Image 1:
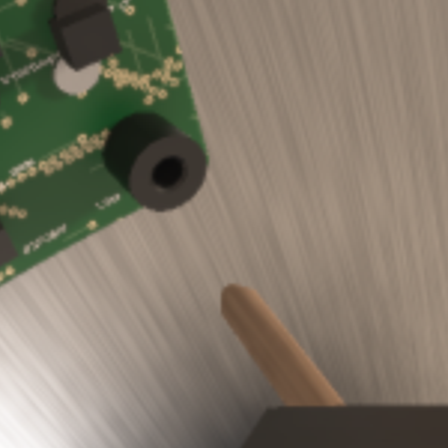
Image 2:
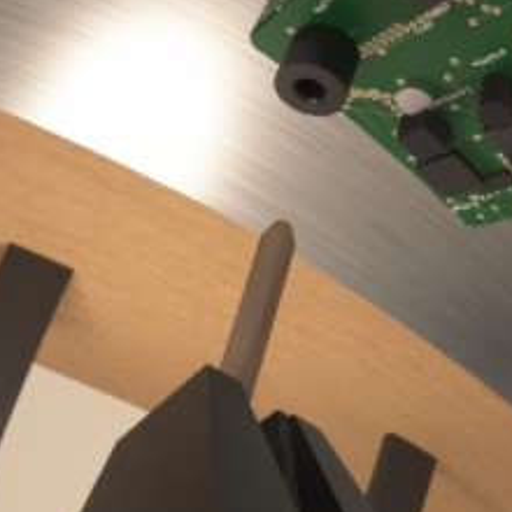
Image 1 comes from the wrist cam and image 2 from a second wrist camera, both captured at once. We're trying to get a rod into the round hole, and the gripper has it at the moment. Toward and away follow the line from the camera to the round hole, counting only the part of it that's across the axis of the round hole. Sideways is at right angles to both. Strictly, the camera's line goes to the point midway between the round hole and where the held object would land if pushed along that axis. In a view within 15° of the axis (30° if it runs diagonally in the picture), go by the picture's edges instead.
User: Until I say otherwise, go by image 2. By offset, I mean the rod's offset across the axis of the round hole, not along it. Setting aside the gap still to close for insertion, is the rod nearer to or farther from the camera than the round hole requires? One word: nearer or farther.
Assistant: nearer
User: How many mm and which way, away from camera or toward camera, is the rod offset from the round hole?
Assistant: 5.5 mm toward the camera.
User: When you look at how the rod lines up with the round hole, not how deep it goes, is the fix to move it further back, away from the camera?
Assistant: Yes
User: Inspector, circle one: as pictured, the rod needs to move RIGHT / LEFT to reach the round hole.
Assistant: Left
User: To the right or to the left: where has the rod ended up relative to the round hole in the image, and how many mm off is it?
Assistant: To the right, 3.5 mm
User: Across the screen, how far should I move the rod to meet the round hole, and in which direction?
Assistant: 3.5 mm to the left
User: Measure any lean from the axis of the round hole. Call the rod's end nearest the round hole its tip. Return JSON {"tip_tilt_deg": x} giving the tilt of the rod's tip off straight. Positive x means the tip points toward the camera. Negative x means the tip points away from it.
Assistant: {"tip_tilt_deg": -4}
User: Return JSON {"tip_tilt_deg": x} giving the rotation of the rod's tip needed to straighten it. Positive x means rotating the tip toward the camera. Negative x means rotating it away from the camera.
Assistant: {"tip_tilt_deg": 4}
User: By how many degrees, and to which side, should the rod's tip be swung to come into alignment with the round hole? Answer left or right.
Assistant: 3 degrees, right
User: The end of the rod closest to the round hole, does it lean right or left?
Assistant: It leans left.
